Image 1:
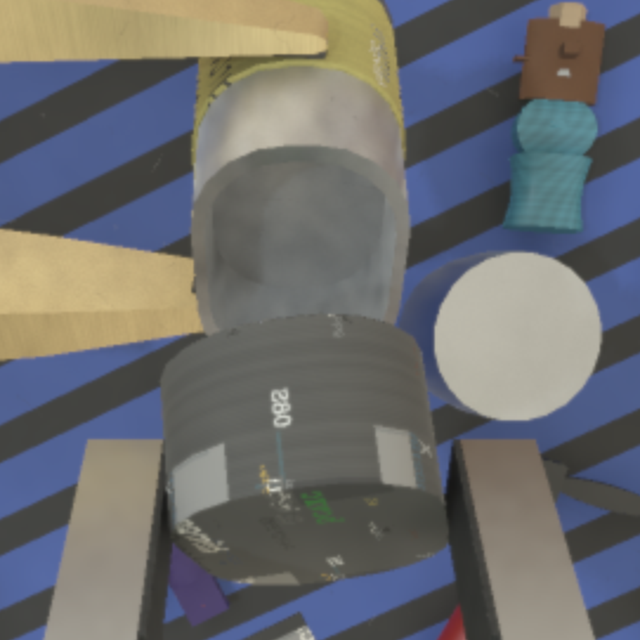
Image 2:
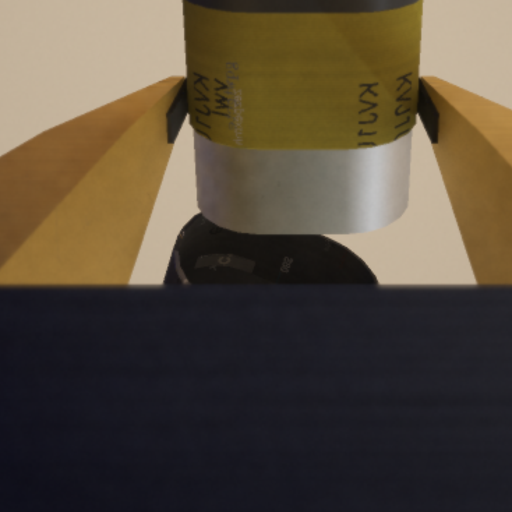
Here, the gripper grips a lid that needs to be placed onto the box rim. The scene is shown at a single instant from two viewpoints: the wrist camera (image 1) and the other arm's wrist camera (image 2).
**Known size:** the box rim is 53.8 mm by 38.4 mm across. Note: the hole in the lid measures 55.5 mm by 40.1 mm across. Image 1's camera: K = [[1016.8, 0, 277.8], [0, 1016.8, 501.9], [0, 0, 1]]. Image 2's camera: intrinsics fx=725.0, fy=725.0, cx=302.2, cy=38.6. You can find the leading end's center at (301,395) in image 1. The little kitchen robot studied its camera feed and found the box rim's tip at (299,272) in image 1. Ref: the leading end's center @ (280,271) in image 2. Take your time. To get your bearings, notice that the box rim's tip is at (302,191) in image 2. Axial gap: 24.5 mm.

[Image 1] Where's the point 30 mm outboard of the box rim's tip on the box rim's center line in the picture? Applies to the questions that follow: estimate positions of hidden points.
(301,396)
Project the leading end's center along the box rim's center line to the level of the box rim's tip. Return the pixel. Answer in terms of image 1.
(299,296)
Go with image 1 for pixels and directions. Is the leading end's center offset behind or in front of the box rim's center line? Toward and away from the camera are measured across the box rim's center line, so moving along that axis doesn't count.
behind
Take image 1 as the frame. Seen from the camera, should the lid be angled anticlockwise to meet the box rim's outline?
No
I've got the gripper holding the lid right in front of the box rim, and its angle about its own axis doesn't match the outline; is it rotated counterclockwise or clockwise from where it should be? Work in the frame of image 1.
It's rotated 12° counterclockwise from where it should be.
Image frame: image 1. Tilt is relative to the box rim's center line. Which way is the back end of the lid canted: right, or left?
It's canted right.
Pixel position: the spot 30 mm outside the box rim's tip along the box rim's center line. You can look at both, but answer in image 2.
(302,288)
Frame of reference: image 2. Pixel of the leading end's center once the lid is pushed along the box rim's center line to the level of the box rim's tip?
(279,190)
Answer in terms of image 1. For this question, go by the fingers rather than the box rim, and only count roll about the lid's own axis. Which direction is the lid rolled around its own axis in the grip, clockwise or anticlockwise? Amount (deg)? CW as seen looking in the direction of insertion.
11 degrees anticlockwise
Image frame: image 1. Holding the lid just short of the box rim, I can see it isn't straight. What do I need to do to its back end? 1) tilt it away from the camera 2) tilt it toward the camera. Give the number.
2
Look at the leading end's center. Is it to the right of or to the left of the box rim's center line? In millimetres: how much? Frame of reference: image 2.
5.9 mm left
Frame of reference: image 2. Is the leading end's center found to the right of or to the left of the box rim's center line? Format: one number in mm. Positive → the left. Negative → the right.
5.9
